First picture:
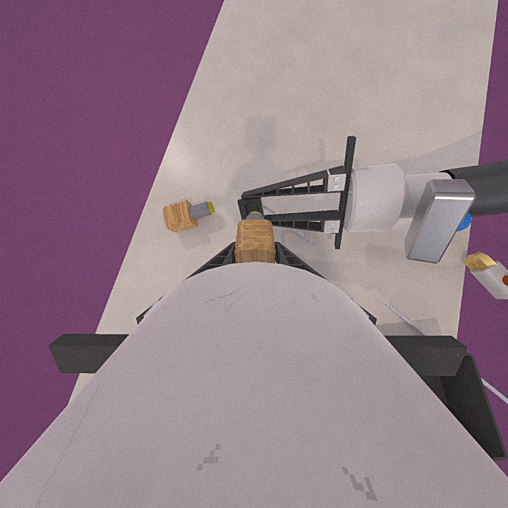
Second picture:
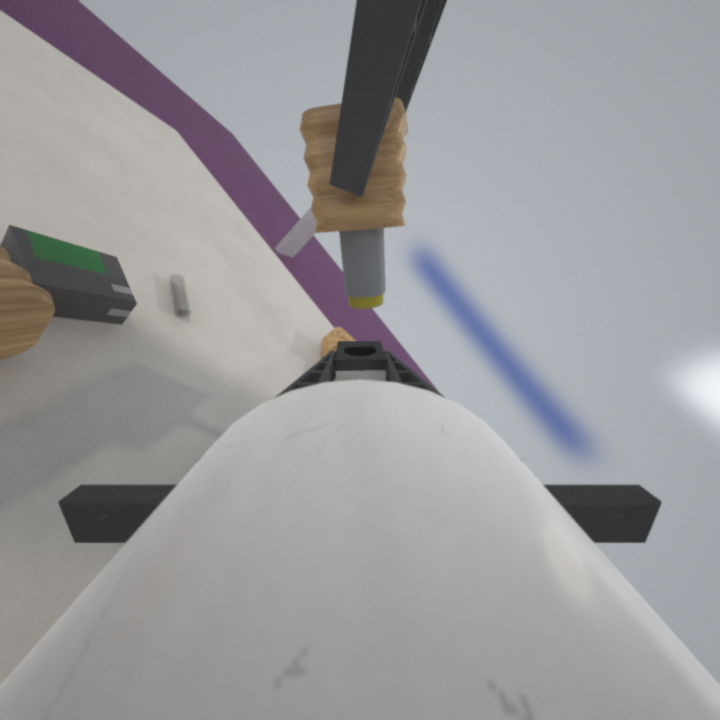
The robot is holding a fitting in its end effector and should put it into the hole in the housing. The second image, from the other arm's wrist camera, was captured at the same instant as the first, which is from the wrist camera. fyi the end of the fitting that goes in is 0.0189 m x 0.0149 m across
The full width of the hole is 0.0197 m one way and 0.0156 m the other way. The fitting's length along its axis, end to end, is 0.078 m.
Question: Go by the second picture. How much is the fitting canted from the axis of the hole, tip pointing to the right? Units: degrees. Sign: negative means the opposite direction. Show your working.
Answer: Tip at (366, 303)
30 mm back along its center line: (362, 244)
If it were straight, that would be at (367, 243)
The difference has a component of 4.7 px to the left
At about 2.02 px/mm, that's 4.7 / 2.02 = 2.3 mm
Its rear end leans asin(2.3 / 30) = 4° that way, so its tip points to the right
Answer: 4
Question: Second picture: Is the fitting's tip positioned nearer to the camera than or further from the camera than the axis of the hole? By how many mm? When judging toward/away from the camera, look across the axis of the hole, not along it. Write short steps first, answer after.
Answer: The second picture: tip at (366, 303), hole at (360, 349)
The first picture: tip at (255, 218), hole at (250, 210)
Let g be the gap along the axis, d the offset away from the second picture's camera, and s the offset to the right in the second picture
s ≈ 3.3 mm
In the second picture it looks 24.6 mm out along the axis: 0.92 g + 0.38 d = 24.6
In the first picture it looks 6.3 mm across the axis (right is positive): -0.95 d - 0.31 s = 6.3
Solving: g = 29.9 mm, d = -7.7 mm
Answer: nearer, 7.7 mm
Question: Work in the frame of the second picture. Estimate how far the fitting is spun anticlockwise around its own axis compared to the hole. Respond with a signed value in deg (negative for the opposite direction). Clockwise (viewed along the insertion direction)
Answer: -10
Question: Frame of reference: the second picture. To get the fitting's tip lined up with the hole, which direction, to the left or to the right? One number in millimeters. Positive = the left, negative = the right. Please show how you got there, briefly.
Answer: Tip at (366, 303), hole at (360, 349)
Gap along the axis ≈ 29.8 mm
Pushed straight in, it lands at (365, 354)
Its miss has a component of 5.5 px to the right
Scale that way ≈ 1.66 px/mm
Offset = 5.5 / 1.66 = 3.3 mm
Answer: 3.3
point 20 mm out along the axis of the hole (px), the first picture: (249, 217)
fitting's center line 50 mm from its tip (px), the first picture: (255, 246)
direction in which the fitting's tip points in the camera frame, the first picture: [0.00, -0.66, 0.75]
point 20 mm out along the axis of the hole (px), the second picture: (360, 317)
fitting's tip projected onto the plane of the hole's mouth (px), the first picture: (256, 207)
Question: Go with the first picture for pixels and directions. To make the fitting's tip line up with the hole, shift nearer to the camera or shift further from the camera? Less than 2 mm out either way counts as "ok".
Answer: further
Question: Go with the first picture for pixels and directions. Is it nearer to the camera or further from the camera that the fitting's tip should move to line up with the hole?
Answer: further
